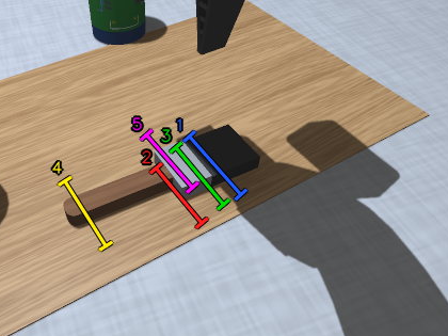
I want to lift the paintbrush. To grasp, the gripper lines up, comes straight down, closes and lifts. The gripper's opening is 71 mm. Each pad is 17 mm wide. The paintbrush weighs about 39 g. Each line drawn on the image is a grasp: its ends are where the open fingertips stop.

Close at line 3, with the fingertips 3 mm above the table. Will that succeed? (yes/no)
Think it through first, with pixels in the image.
Open fingertips: (175, 147) and (223, 204)
Way in: clear.
The fingers overlap it by 10 mm from their tips.
Width at the pads: 45 mm
Once gripped, the pads press on it head-on.
Weight: about 39 g
Center of mass: (175, 171), 17 mm horizontally from the middle of where it's gripped
The pads can hold that.
Answer: yes
